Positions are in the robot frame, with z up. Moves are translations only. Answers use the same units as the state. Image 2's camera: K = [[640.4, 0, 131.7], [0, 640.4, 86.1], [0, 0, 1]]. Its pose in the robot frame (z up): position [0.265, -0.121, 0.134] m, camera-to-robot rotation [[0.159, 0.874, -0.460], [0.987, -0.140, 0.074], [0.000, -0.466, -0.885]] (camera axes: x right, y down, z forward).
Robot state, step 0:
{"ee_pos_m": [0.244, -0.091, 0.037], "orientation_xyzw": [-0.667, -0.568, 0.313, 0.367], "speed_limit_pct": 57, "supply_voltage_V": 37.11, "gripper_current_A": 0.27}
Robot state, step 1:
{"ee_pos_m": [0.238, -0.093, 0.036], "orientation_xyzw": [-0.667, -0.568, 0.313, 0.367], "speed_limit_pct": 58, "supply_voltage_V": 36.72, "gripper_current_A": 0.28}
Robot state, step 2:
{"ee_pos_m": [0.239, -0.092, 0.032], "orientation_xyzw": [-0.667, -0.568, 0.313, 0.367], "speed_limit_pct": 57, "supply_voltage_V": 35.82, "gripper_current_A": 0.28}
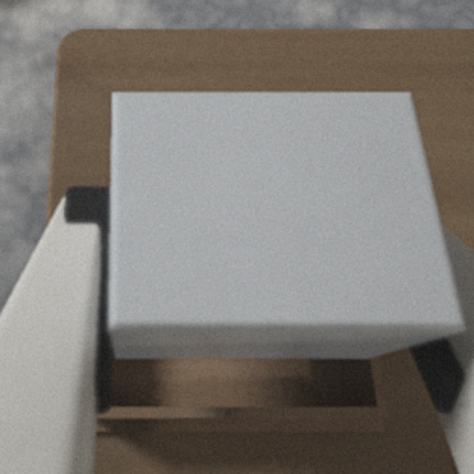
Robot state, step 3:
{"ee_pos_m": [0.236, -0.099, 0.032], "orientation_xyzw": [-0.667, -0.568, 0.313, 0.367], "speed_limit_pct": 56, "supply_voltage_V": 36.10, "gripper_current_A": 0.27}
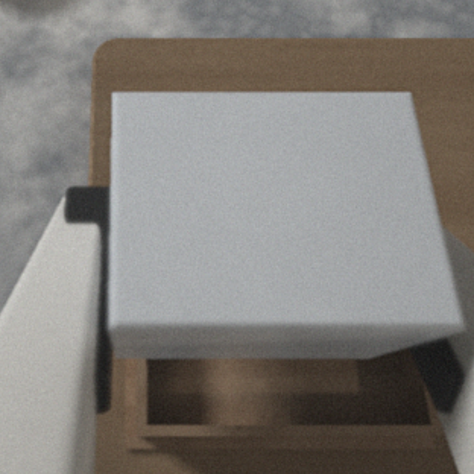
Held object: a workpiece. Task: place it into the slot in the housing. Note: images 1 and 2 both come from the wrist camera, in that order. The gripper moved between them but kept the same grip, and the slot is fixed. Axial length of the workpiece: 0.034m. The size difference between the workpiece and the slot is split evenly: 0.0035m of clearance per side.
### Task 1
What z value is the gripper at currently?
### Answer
0.032
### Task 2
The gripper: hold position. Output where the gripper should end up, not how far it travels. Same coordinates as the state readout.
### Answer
[0.236, -0.099, 0.032]
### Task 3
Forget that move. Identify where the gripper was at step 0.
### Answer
[0.244, -0.091, 0.037]
